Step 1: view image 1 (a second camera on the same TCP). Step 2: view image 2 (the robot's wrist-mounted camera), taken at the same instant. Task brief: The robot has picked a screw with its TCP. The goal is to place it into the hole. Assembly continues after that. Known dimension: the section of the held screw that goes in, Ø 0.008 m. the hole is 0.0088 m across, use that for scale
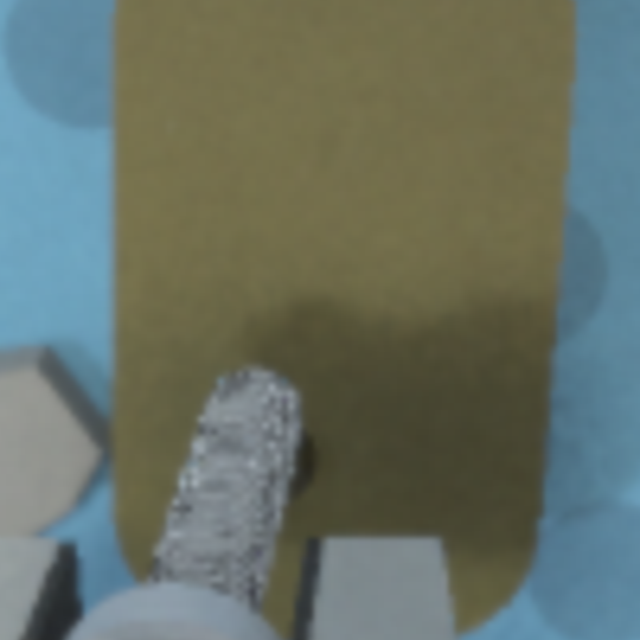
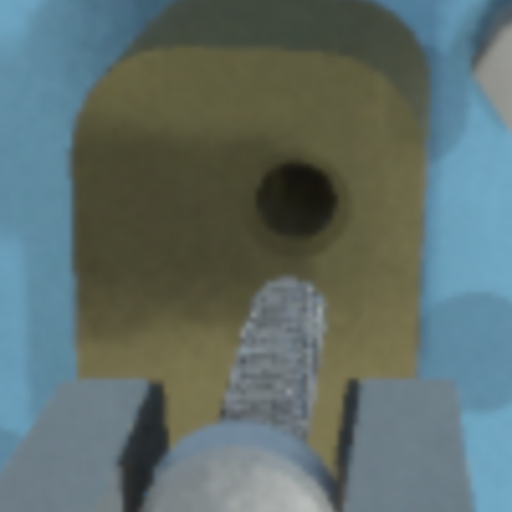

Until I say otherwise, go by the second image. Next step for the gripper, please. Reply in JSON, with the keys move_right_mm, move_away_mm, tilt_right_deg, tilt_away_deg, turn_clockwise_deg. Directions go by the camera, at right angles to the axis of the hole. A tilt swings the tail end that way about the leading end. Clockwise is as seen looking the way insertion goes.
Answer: {"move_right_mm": -2.5, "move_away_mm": -8.3, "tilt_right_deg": 0, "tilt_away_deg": 2, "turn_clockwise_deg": 0}
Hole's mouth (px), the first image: (266, 467)
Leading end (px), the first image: (254, 411)
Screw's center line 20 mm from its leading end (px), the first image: (226, 512)
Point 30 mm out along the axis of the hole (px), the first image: (235, 611)
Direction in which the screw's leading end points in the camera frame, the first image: [0.02, -0.46, 0.89]
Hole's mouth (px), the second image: (295, 205)
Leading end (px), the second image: (288, 313)
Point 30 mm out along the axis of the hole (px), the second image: (265, 303)
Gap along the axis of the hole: 10 mm
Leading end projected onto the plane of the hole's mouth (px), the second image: (297, 281)
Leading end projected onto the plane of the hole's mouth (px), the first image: (263, 373)
